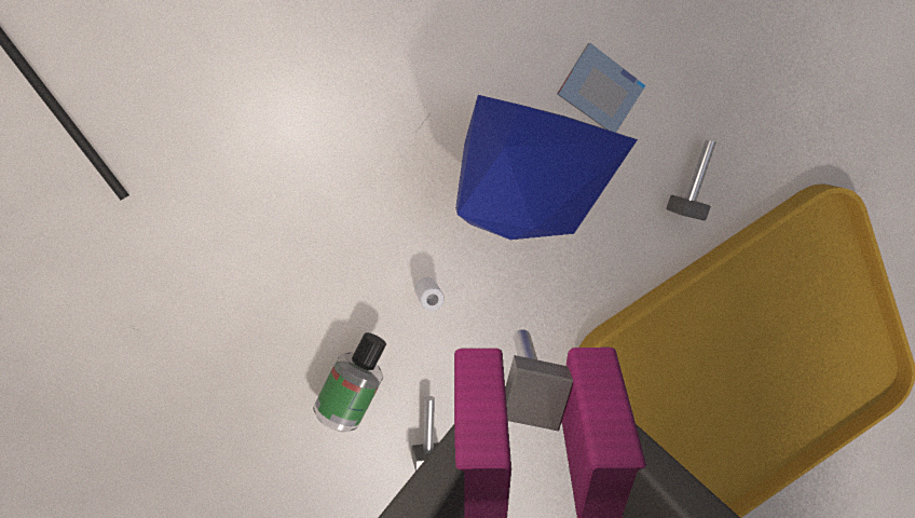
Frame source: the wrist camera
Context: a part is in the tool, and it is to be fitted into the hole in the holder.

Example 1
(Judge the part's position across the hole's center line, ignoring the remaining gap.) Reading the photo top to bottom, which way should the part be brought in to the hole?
Toward the bottom

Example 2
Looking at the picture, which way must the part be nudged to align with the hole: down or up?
Down
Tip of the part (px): (522, 337)
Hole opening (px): (432, 299)
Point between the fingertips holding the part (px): (531, 379)
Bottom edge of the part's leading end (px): (521, 345)
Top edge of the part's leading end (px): (522, 329)
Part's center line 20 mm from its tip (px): (530, 371)
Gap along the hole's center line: 89 mm
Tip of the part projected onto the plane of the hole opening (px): (449, 249)
